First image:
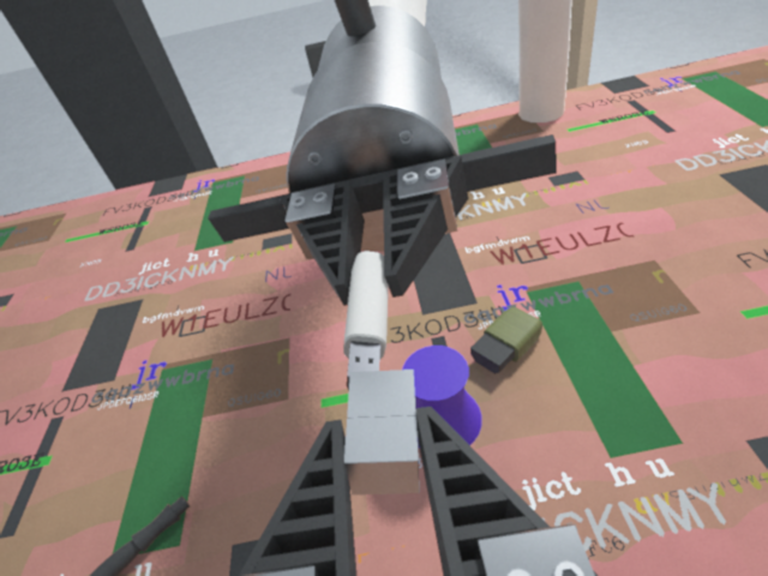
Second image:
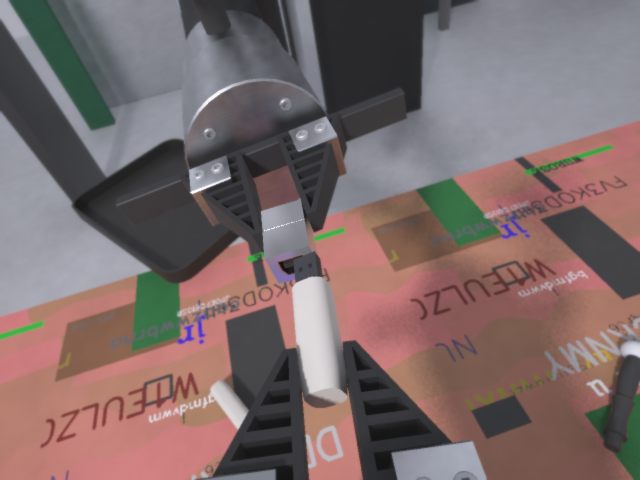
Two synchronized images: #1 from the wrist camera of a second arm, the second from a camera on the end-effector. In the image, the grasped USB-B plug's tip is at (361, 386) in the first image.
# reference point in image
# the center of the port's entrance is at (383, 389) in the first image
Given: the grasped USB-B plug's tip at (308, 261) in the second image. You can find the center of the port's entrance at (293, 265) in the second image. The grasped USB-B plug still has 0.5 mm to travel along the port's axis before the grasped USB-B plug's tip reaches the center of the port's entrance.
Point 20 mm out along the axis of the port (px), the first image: (383, 331)
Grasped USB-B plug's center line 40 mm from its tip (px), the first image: (369, 280)
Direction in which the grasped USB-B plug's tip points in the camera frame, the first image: [-0.03, 0.69, -0.72]
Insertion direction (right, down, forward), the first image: [0.00, 0.67, -0.74]
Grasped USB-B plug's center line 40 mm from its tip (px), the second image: (322, 369)
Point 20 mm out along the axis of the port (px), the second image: (300, 314)
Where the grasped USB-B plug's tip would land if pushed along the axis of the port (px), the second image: (308, 259)
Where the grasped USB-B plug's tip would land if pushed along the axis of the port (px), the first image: (361, 388)
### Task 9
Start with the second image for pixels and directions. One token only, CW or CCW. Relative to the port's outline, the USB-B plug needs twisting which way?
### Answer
CW
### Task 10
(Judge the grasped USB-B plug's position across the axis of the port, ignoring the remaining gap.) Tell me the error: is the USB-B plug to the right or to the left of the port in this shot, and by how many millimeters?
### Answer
To the right, 5.4 millimeters
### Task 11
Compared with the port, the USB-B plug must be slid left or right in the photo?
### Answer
Left
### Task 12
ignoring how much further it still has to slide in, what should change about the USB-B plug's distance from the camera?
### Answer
make it farther
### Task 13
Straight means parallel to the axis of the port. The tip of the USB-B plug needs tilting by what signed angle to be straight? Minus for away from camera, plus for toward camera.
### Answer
+1.5°
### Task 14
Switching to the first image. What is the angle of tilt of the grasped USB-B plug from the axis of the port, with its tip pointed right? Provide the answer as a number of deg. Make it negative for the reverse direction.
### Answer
-1.5
